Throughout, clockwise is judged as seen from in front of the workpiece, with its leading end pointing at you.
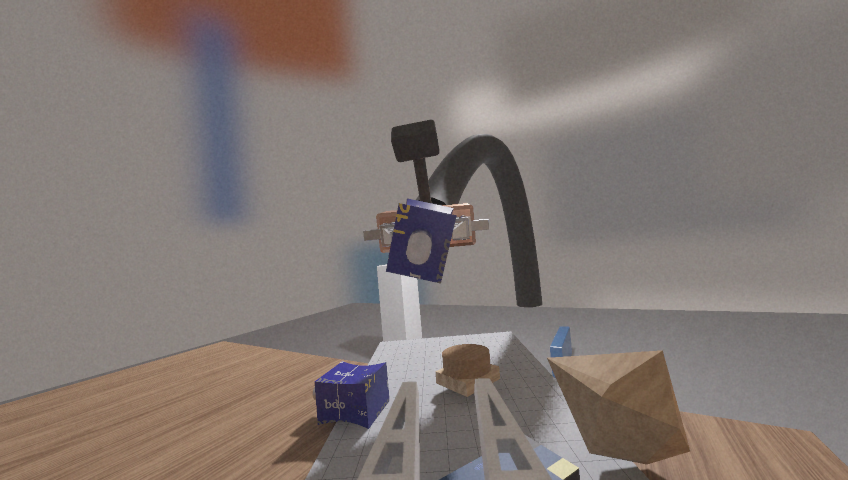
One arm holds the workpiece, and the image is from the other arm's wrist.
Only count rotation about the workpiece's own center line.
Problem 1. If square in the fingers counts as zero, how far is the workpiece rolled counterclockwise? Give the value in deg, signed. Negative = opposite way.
-17.6
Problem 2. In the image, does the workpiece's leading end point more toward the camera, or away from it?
Toward
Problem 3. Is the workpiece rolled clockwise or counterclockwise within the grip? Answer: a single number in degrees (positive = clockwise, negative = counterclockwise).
17.6
